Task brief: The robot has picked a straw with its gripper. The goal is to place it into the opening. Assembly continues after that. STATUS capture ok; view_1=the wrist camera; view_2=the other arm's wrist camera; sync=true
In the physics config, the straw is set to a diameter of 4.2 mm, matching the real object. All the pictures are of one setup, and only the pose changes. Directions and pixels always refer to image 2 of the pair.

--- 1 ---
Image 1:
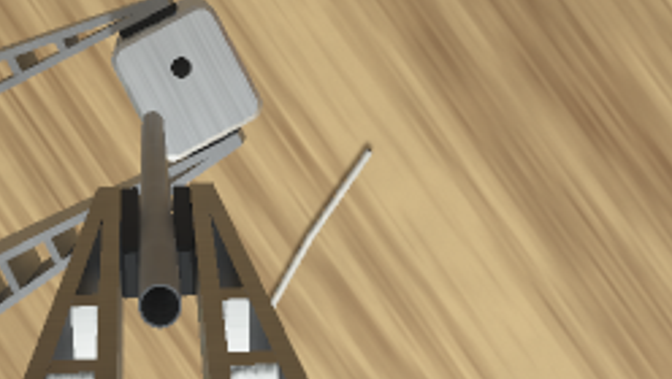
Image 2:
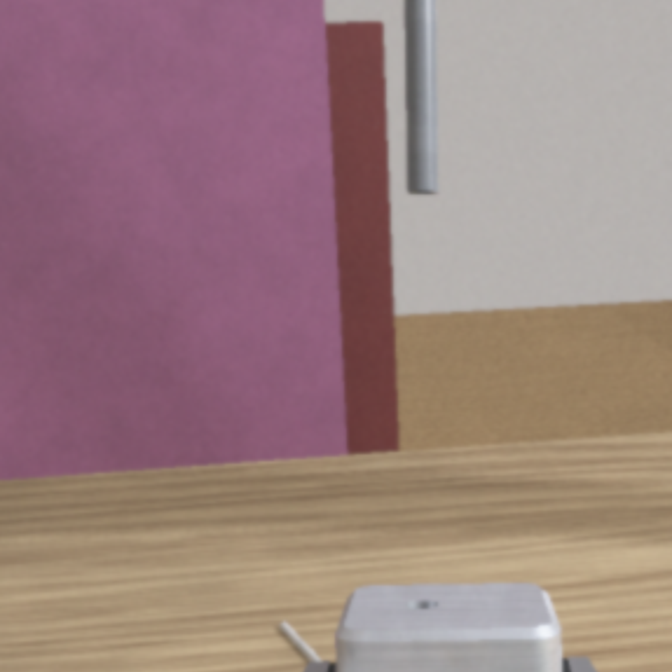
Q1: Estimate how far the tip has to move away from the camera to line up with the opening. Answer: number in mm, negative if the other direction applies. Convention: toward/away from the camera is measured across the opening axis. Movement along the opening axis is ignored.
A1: 8.6
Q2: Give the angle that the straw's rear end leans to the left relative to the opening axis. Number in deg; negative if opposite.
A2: 0
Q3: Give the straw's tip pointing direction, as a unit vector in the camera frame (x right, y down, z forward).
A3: [0.01, 1.00, 0.04]

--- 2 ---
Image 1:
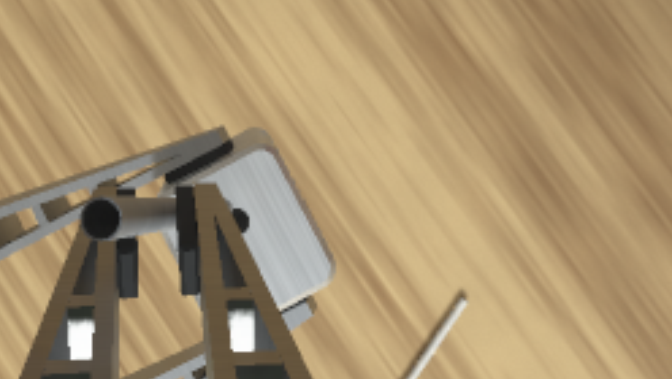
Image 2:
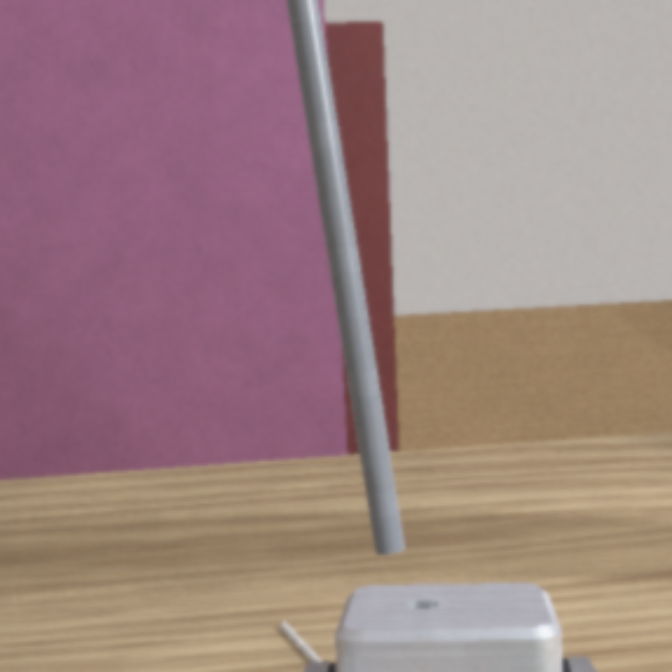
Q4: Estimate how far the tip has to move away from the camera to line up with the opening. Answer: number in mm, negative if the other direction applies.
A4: 1.0
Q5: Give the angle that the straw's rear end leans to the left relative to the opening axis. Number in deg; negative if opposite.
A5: 8
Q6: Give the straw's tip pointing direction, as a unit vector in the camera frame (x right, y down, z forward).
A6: [0.15, 0.99, 0.07]
